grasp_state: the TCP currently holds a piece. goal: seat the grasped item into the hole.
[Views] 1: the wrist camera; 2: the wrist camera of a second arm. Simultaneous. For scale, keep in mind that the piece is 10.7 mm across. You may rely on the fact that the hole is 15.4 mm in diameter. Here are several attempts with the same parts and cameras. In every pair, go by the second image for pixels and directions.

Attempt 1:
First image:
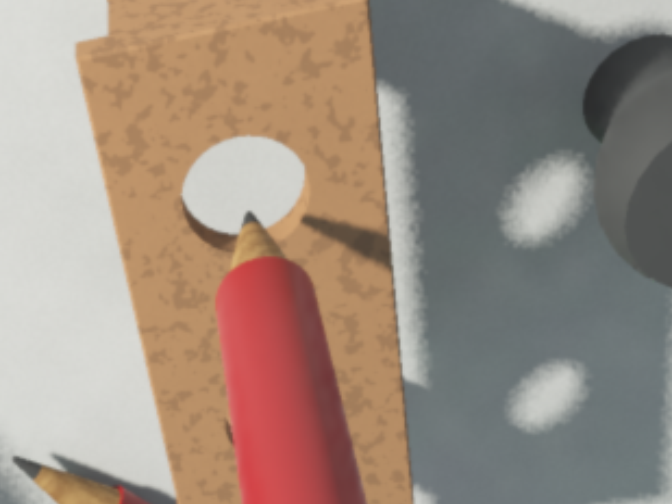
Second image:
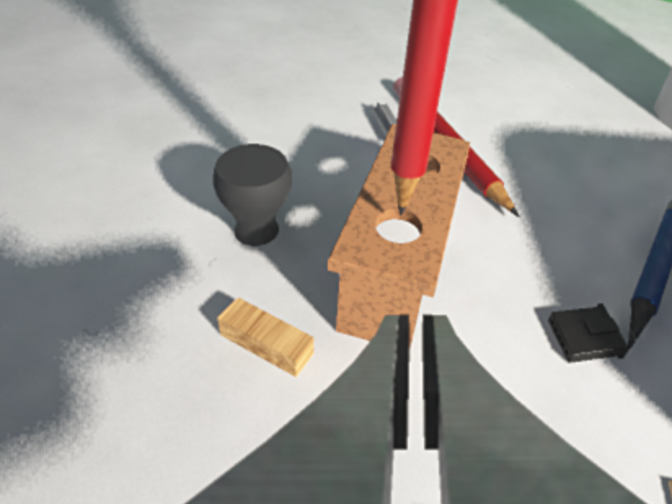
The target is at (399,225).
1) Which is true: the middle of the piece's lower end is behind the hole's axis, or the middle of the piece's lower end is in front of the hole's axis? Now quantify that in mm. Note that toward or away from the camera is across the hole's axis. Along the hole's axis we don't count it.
0.0 mm
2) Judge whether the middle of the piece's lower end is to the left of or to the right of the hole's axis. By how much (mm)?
0.0 mm

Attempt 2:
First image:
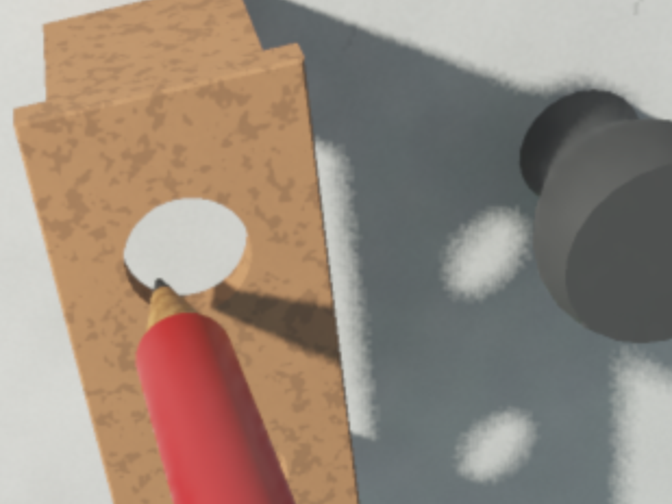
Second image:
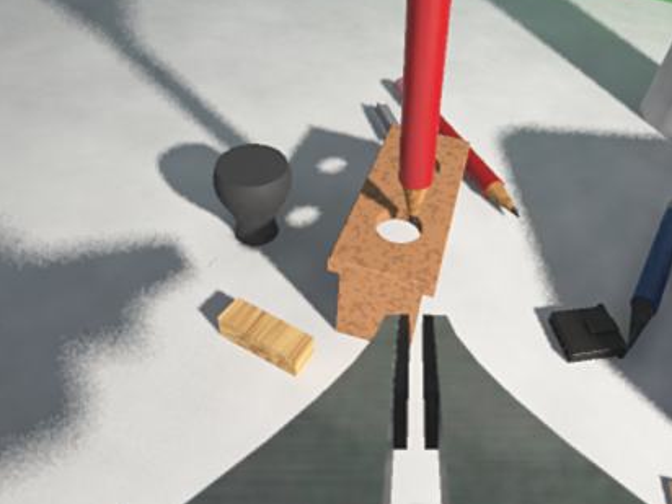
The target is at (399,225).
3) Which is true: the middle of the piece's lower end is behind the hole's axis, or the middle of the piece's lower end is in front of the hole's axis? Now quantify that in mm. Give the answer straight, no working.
Behind, 1.8 mm
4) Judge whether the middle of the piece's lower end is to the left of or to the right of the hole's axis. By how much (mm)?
Right, 4.2 mm

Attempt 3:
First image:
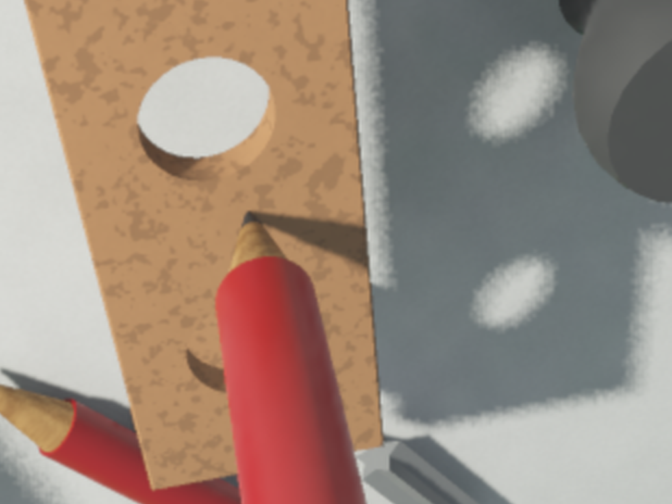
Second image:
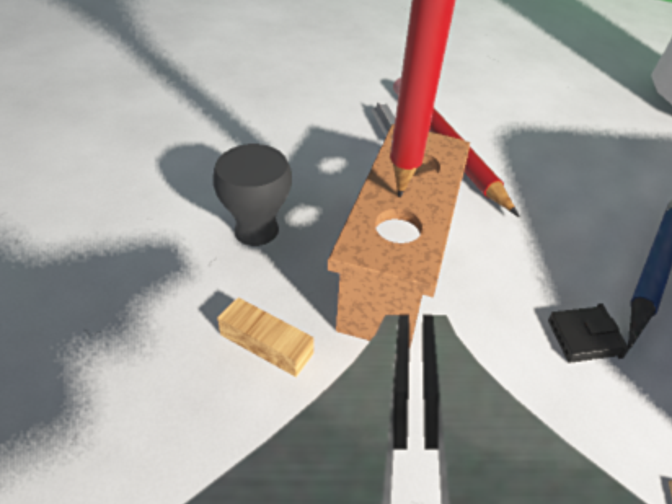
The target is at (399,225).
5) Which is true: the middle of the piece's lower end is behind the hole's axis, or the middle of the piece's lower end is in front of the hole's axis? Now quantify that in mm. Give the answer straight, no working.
Behind, 13.7 mm
